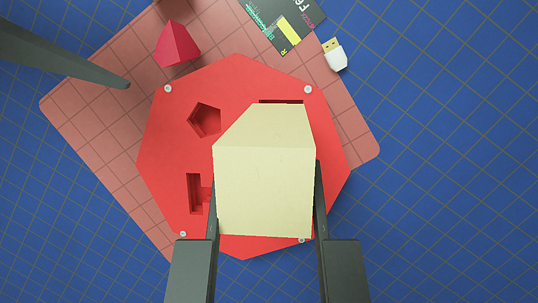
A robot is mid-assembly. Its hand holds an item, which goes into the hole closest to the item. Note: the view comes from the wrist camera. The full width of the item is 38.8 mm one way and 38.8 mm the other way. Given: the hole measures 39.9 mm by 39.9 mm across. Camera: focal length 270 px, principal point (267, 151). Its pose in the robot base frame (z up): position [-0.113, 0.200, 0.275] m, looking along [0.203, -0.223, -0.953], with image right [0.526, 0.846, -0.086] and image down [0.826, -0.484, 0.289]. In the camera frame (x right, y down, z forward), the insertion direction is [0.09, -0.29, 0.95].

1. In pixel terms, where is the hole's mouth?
(280, 121)
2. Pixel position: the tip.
(277, 128)
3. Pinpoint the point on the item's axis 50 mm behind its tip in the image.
(273, 147)
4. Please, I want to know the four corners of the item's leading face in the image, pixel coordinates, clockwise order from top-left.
(252, 103), (303, 103), (301, 152), (253, 151)
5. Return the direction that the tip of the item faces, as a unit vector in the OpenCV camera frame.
[0.09, -0.31, 0.95]
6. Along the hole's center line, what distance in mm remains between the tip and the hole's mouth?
Can't tell exactly from nearly end-on: probably 32 to 57 mm. A side view would settle it.
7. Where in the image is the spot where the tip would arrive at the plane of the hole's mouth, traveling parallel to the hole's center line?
(279, 120)
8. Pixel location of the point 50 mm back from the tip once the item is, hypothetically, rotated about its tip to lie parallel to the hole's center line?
(273, 145)
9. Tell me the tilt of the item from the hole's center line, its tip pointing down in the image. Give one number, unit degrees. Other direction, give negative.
-2
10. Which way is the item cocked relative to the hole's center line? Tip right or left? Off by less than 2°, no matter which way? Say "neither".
neither
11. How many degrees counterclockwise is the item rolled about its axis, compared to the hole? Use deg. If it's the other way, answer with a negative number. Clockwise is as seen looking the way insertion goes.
0
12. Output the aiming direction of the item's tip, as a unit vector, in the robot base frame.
[-0.02, 0.01, -1.00]
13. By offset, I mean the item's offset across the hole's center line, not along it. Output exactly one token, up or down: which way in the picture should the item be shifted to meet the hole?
down
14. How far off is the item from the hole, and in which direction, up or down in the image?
1.5 mm up
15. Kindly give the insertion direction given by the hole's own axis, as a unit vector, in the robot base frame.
[0.00, 0.00, -1.00]
